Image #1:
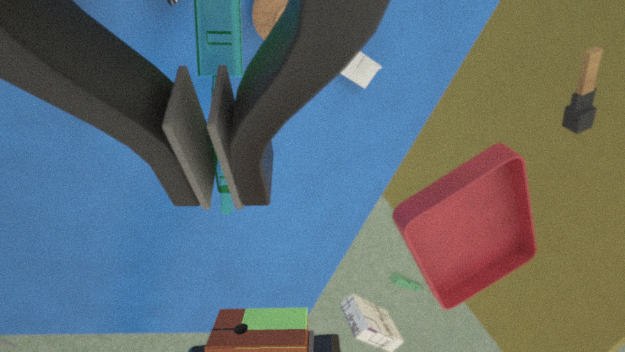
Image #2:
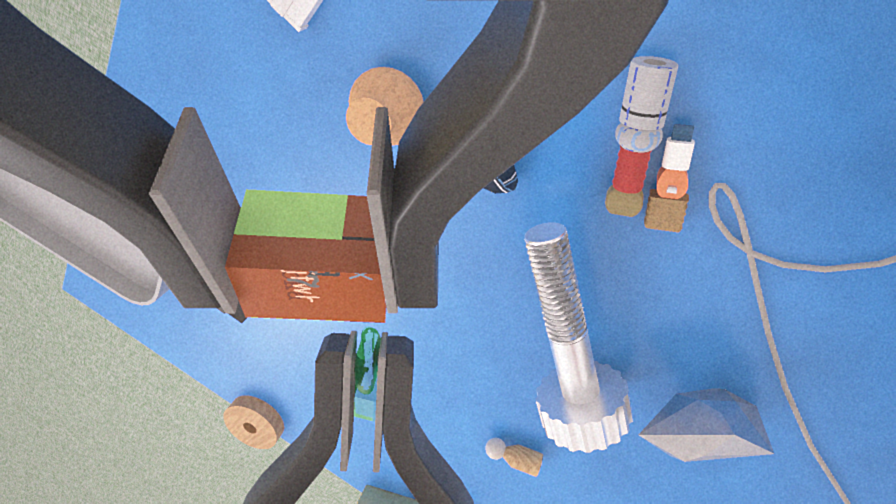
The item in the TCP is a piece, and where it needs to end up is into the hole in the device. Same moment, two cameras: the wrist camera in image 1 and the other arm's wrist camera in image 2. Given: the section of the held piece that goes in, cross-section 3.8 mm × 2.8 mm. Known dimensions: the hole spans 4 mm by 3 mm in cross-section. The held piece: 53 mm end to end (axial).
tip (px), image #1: x=227, y=212
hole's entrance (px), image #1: x=240, y=328
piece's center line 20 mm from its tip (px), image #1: x=223, y=131
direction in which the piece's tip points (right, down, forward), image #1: [0.00, 0.98, 0.20]
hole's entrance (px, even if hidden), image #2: x=346, y=289
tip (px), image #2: x=367, y=333
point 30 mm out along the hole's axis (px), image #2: x=354, y=359
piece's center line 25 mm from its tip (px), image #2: x=368, y=370
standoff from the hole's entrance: 28.9 mm
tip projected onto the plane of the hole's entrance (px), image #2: x=362, y=262
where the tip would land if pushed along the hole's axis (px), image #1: x=236, y=314
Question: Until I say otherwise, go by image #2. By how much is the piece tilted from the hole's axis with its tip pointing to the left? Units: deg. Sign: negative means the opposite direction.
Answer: -1
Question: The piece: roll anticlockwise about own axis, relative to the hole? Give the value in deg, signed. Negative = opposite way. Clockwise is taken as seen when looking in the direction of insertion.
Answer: 12
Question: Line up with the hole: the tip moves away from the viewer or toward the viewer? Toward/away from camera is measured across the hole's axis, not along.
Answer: toward
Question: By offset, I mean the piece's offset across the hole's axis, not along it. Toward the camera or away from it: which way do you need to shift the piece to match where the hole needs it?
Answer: Toward
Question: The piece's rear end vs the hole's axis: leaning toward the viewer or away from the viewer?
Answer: away
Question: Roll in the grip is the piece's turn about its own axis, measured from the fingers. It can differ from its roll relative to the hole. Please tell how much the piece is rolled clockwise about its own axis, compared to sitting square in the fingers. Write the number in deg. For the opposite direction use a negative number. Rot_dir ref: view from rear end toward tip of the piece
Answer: -12
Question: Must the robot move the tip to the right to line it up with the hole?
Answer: no
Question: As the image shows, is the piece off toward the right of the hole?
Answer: Yes
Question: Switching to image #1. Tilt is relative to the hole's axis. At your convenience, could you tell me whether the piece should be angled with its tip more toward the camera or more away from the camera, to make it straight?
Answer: Away
